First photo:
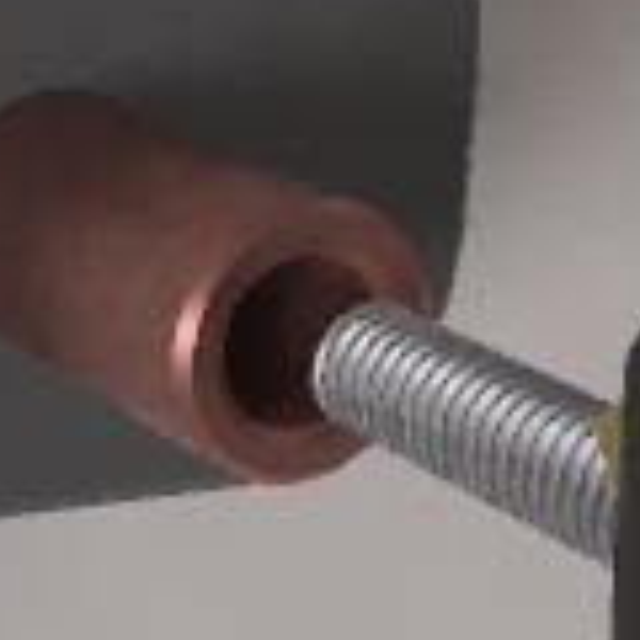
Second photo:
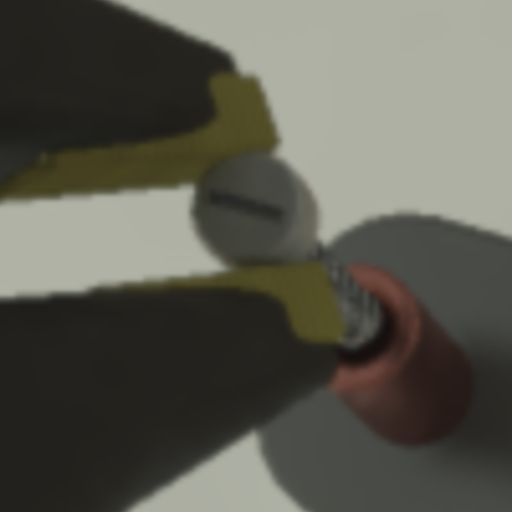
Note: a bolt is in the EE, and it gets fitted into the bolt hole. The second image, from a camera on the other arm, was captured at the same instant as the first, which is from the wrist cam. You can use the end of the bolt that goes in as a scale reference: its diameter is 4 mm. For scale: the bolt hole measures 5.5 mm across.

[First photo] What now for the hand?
It's lined up and straight, so slide it straight in.
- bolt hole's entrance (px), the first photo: (310,347)
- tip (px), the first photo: (366,363)
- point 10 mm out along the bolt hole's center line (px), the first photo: (504,444)
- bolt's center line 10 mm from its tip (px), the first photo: (569,465)
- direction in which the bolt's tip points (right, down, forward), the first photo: [-0.40, -0.34, 0.85]
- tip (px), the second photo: (353,318)
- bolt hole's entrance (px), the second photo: (354,325)
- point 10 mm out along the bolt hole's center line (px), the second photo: (316,285)
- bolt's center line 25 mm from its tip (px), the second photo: (252,213)
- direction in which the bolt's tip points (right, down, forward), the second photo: [0.18, 0.17, 0.97]
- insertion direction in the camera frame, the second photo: [0.18, 0.17, 0.97]
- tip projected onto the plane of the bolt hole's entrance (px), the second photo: (362,326)
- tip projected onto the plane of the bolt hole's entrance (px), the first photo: (325,343)
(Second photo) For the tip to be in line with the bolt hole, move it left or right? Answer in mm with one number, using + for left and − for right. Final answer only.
0.5
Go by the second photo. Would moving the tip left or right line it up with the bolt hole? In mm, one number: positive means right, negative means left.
-0.5
